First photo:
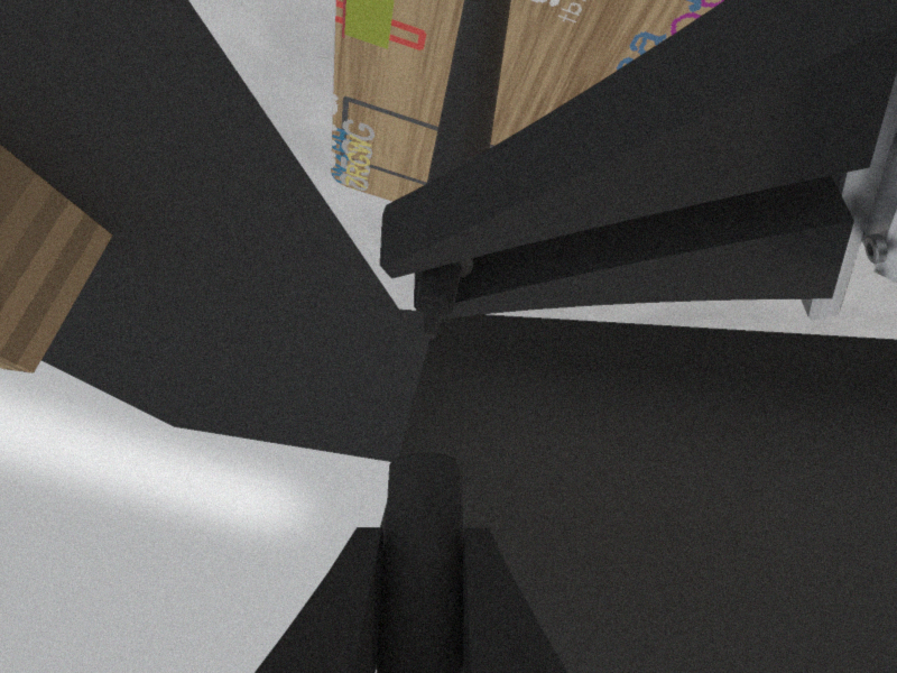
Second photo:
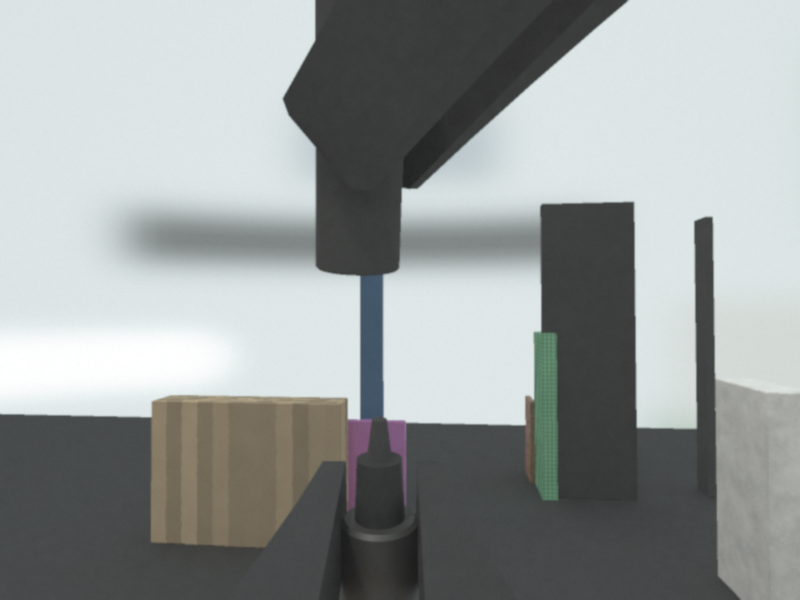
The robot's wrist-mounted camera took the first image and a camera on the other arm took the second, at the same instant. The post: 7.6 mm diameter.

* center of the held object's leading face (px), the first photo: (425, 465)
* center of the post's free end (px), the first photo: (429, 335)
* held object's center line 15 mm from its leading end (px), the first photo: (423, 562)
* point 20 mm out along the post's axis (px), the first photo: (410, 445)
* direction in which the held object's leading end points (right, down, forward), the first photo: [0.01, -0.84, 0.54]
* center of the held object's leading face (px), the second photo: (357, 268)
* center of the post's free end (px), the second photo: (379, 419)
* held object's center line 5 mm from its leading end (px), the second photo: (358, 233)
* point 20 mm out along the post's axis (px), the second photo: (378, 284)
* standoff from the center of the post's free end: 22.4 mm
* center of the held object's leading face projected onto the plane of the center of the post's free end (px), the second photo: (358, 422)
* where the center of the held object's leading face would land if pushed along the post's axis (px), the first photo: (445, 342)
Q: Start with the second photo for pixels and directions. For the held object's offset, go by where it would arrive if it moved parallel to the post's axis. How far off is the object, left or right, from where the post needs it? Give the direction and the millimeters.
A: 3.0 mm left
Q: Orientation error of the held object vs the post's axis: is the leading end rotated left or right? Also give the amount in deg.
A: 1° left
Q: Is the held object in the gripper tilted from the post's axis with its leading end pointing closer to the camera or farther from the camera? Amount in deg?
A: 9° farther
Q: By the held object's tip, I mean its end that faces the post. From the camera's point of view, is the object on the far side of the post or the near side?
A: The near side
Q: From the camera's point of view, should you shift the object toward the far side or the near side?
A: The far side
